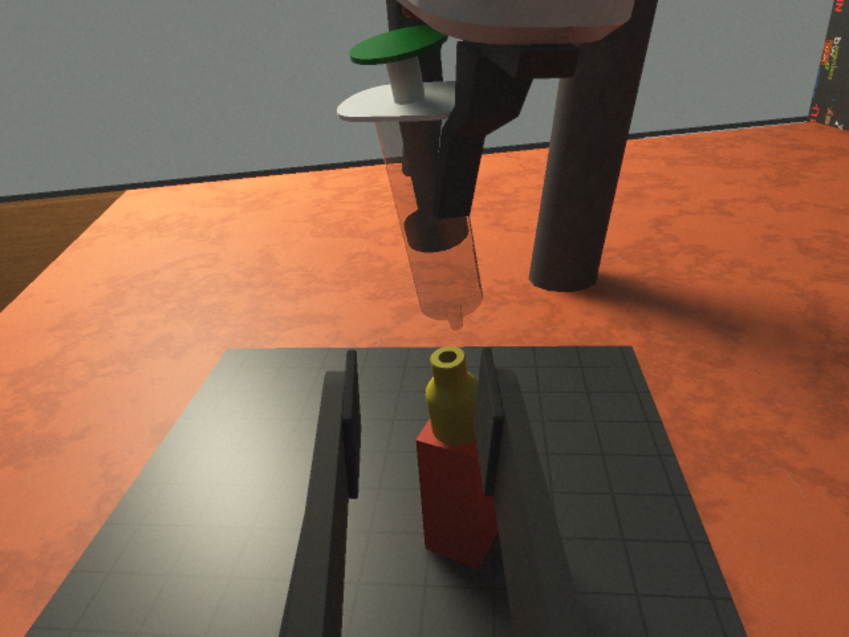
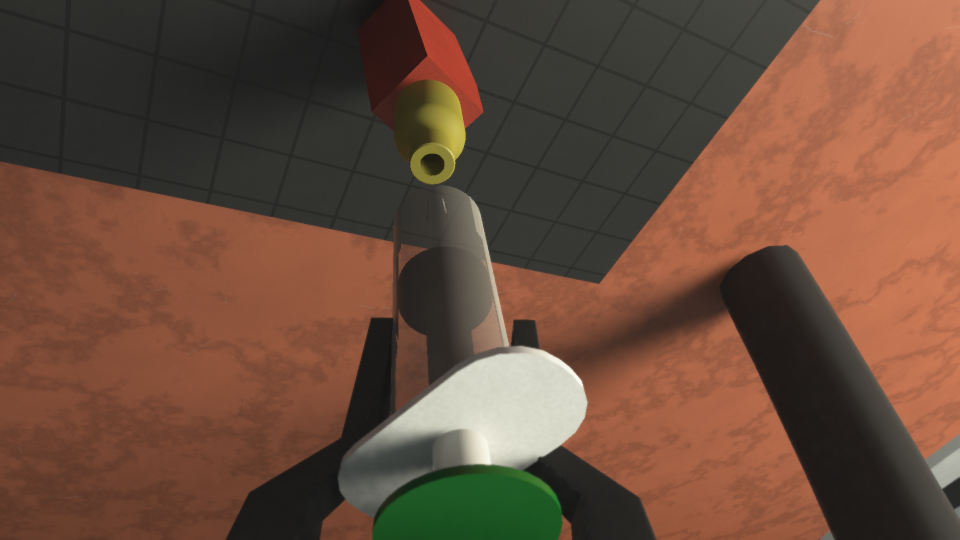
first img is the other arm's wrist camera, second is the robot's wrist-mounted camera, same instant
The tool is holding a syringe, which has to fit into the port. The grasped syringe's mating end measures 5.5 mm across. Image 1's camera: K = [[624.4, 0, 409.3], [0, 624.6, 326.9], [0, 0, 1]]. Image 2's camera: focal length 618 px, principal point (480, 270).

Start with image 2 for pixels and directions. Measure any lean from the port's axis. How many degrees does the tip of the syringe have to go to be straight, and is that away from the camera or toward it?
3°, toward the camera
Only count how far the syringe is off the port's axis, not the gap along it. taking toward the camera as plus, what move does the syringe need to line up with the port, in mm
+5.1 mm
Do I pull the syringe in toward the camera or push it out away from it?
Pull it in toward the camera, 5.1 mm.
